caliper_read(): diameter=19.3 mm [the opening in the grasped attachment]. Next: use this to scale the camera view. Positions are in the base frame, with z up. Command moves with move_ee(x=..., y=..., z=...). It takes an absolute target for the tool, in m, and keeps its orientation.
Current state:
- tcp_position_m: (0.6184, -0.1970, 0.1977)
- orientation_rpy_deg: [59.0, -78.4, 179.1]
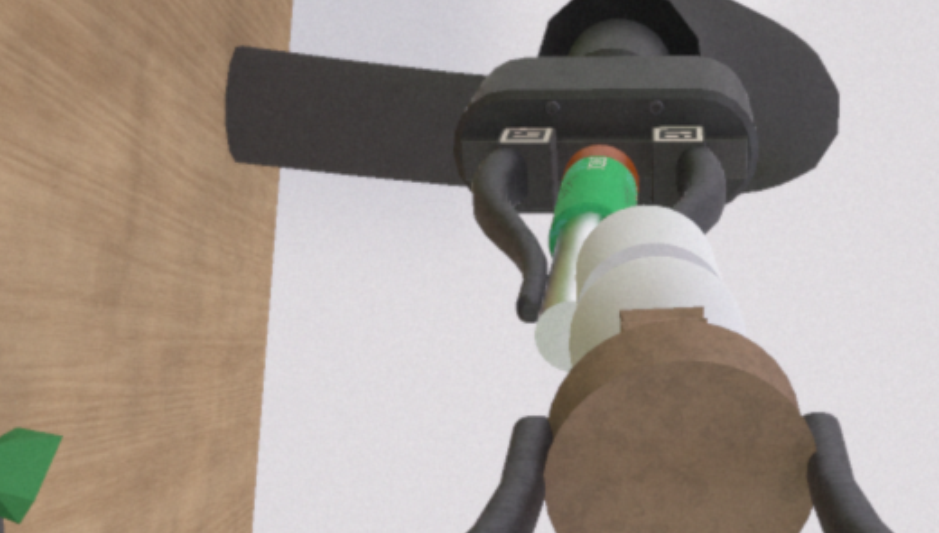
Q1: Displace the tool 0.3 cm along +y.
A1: move_ee(x=0.6184, y=-0.1940, z=0.1977)
